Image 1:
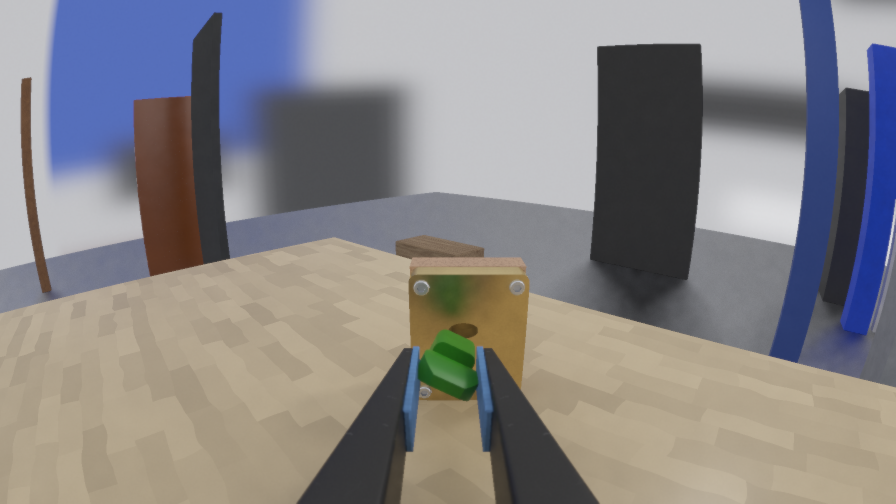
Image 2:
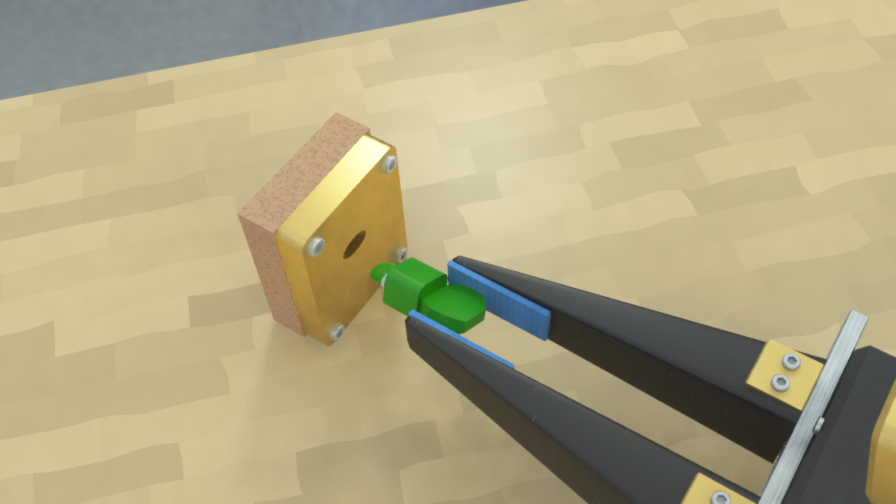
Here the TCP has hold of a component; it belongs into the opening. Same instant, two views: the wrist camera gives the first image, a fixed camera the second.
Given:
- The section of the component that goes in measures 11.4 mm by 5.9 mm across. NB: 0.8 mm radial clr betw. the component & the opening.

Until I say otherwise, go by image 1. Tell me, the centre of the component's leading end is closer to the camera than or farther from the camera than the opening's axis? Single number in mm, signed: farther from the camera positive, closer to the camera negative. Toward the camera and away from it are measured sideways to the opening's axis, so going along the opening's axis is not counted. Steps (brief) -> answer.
Image 1: tip at (452, 342), opening at (463, 330)
Image 2: tip at (378, 269), opening at (354, 244)
Let g be the gap along the axis, d the offset away from image 1's camera, and s the offset to the right in image 1
s ≈ -4.8 mm
In image 1 it looks 4.4 mm out along the axis: 0.44 g + 0.9 d + 0.03 s = 4.4
In image 2 it looks 10.9 mm out along the axis: 0.91 g + 0.39 d + 0.18 s = 10.9
Solving: g = 13.6 mm, d = -1.6 mm
Answer: -1.6
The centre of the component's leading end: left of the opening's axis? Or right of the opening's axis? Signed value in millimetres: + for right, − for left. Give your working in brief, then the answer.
Tip at (452, 342), opening at (463, 330)
Gap along the axis ≈ 13.7 mm
Pushed straight in, it lands at (452, 327)
Its miss has a component of 10.9 px left
Scale that way ≈ 2.29 px/mm
Offset = 10.9 / 2.29 = 4.8 mm
Answer: -4.8
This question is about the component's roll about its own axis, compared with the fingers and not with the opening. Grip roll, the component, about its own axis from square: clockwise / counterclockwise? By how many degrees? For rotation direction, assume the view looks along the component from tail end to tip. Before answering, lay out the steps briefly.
Across its tip, its midline runs from (442, 337) to (462, 347)
Square in the fingers, that would run from (441, 342) to (463, 342)
So it's rolled about 26° clockwise
Answer: clockwise, 26°
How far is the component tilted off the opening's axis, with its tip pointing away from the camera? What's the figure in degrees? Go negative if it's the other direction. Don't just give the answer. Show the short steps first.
If it were straight, the component would be seen about 28° from end-on
It's seen about 21° from end-on
Its tail end leans 28 - 21 = 7° closer to the camera, so its tip points farther from the camera
Answer: 7
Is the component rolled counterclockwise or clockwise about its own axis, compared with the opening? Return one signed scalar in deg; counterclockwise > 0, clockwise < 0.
-26
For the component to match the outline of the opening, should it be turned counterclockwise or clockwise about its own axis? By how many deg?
counterclockwise, 26°
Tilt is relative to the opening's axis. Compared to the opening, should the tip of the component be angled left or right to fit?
Left.
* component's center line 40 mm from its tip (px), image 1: (446, 386)
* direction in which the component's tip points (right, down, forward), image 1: [0.06, -0.14, 0.99]
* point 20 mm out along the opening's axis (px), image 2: (402, 270)
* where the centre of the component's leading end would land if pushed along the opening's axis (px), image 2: (345, 252)
